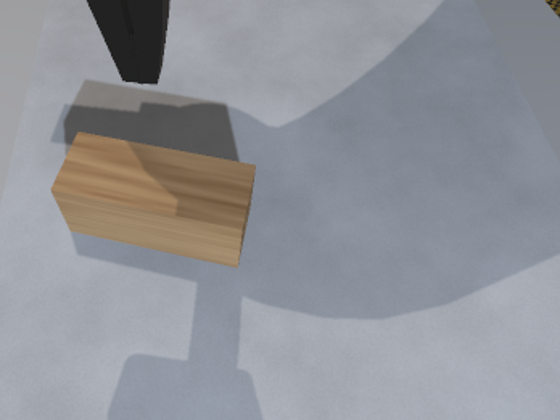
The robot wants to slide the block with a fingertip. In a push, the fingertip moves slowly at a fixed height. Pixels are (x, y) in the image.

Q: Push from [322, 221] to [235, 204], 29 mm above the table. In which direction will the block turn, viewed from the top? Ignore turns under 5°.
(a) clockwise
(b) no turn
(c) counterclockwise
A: b

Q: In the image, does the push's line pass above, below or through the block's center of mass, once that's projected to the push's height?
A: Through it

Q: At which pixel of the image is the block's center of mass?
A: [157, 199]

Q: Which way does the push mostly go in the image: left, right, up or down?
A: left
